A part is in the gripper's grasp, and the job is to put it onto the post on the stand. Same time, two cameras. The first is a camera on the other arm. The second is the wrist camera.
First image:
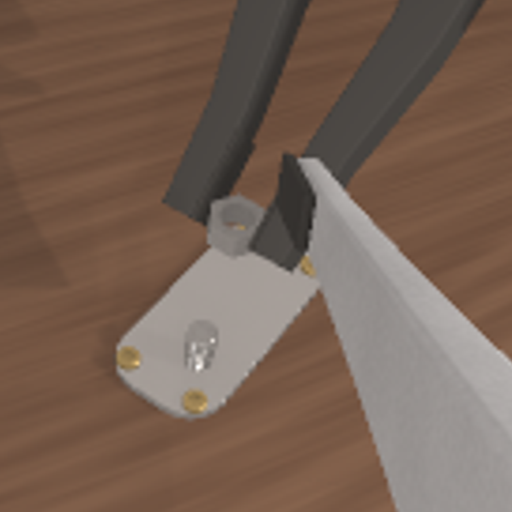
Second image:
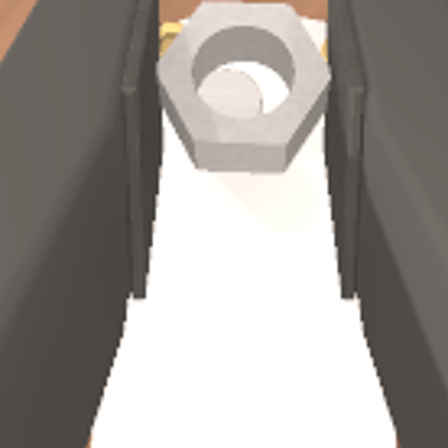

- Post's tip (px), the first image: [203, 331]
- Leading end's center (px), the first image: [233, 236]
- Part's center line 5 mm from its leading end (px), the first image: [236, 222]
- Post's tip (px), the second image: [226, 99]
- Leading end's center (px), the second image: [243, 105]
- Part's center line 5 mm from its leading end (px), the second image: [243, 80]
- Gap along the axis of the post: 24.4 mm
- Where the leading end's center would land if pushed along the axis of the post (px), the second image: [239, 200]
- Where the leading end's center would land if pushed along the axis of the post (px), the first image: [222, 299]
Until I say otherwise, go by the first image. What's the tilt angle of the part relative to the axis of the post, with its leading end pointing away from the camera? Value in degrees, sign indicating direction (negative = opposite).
0
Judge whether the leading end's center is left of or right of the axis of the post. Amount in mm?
Right, 3.5 mm
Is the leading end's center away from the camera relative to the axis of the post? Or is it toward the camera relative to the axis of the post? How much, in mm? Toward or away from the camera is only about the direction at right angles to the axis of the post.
Away, 11.1 mm
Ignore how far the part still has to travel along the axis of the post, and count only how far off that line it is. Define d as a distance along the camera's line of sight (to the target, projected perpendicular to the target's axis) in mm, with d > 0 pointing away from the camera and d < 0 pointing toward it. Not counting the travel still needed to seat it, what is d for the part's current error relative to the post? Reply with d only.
11.1
